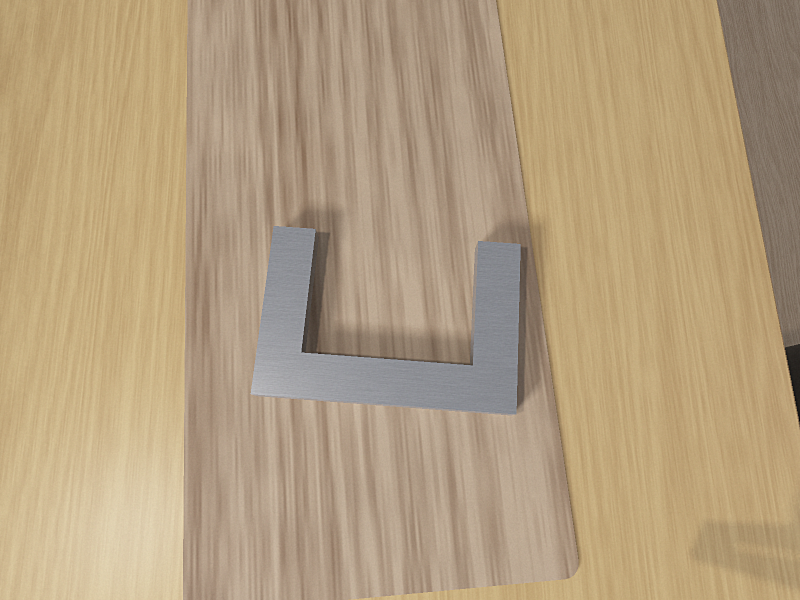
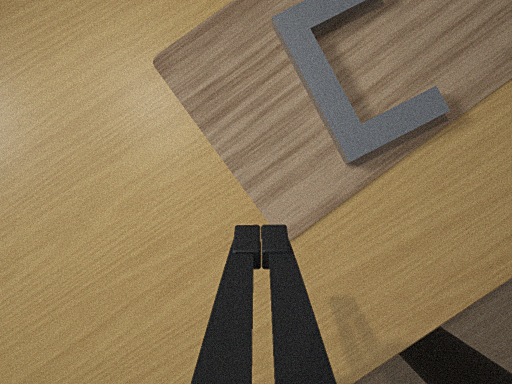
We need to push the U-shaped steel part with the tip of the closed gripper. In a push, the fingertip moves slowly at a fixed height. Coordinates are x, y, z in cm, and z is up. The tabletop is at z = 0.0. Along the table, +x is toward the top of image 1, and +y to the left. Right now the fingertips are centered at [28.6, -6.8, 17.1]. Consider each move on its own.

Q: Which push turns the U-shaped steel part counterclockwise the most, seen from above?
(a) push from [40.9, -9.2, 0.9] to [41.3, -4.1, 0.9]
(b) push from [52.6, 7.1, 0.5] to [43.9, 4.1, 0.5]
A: (b)

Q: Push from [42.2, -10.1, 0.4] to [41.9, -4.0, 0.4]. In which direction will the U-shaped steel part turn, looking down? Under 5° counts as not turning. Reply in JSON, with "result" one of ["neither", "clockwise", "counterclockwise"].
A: {"result": "neither"}

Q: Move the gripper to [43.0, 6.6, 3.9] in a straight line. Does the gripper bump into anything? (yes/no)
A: no

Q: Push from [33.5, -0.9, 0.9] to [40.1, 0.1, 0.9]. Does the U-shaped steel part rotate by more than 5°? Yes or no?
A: No

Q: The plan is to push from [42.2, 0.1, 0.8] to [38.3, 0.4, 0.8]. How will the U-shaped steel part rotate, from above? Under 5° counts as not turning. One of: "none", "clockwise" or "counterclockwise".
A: none

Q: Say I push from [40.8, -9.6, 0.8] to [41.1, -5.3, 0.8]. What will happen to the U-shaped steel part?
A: It slides along with almost no turn.

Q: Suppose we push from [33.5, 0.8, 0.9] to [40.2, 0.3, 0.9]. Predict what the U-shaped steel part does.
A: It slides along with almost no turn.

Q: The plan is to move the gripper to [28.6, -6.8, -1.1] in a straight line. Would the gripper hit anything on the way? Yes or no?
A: Yes

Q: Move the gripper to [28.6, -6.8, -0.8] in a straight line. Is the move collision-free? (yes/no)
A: no

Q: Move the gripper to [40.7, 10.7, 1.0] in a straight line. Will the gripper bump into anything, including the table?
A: No

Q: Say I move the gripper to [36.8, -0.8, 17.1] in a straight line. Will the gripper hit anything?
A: No.
